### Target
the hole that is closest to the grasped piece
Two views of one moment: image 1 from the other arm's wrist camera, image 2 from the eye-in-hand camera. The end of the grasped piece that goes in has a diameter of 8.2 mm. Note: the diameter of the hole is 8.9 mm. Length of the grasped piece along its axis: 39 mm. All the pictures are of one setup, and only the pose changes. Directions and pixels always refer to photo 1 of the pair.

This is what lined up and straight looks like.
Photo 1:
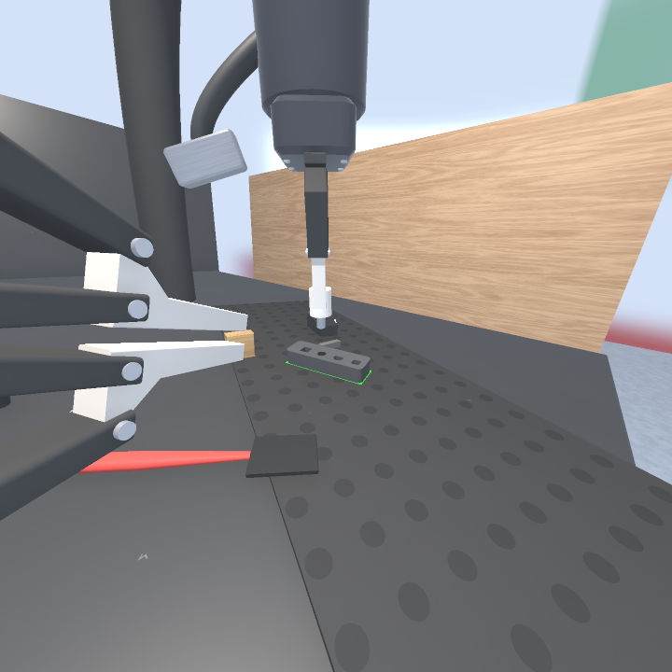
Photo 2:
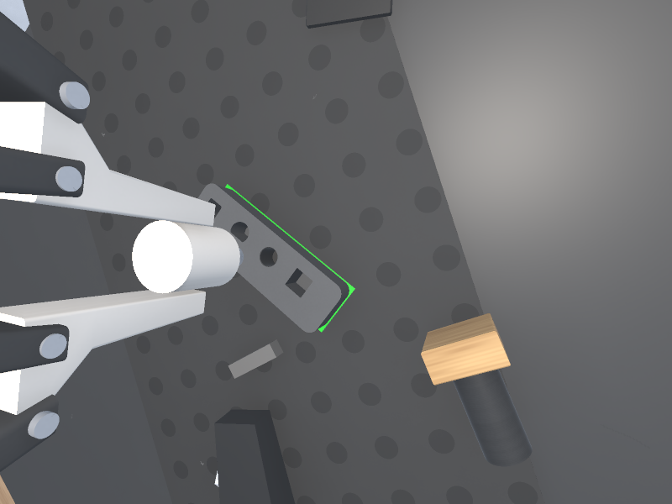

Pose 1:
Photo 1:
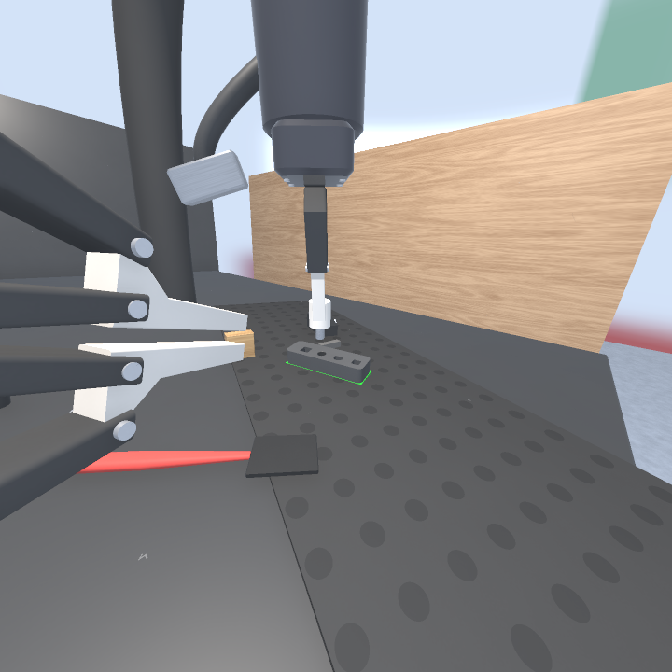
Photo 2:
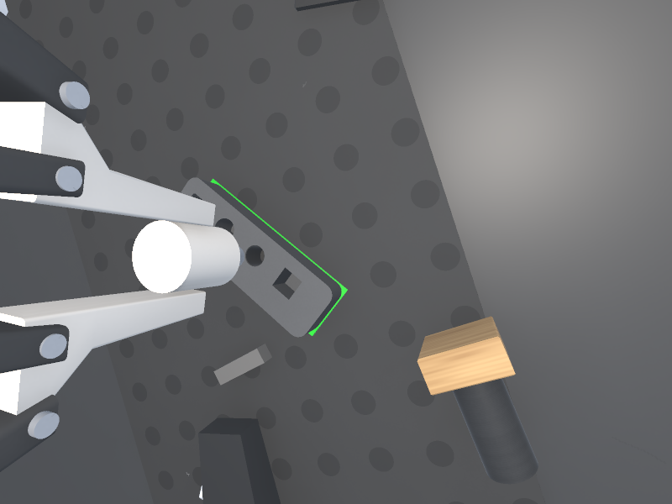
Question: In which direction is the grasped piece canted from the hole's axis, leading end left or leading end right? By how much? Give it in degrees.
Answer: 1° left

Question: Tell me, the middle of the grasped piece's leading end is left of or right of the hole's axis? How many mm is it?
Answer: 1.3 mm left
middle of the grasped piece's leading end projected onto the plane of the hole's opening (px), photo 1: (320, 353)
